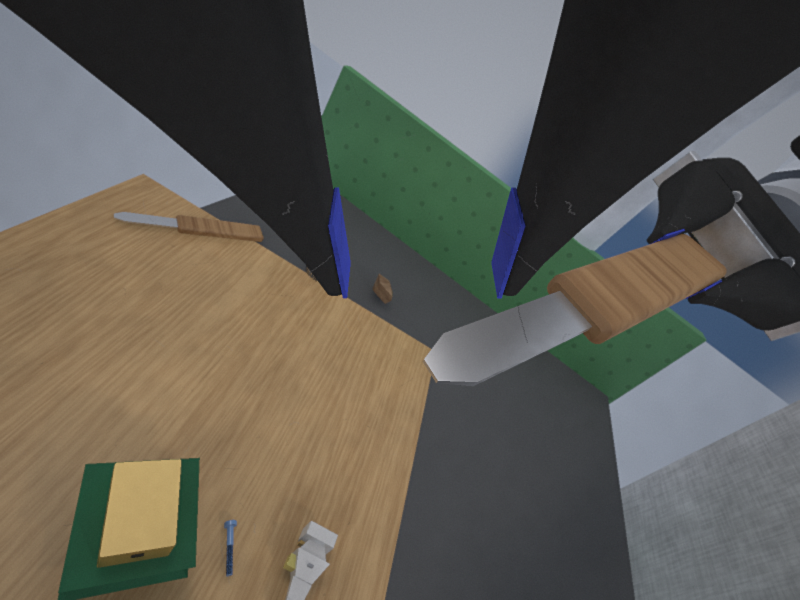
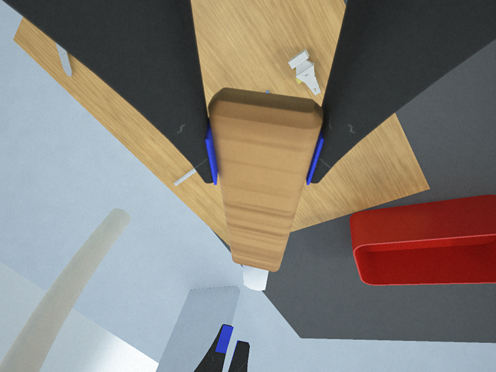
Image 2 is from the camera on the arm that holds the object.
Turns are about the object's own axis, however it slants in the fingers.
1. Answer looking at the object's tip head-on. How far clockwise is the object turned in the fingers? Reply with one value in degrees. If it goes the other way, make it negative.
-13

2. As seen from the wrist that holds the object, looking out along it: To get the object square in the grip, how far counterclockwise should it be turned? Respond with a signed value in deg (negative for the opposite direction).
13

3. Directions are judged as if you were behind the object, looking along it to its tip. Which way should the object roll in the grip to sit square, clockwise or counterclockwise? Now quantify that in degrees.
13° counterclockwise

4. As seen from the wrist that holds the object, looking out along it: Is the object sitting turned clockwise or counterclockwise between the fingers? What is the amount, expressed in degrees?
13° clockwise
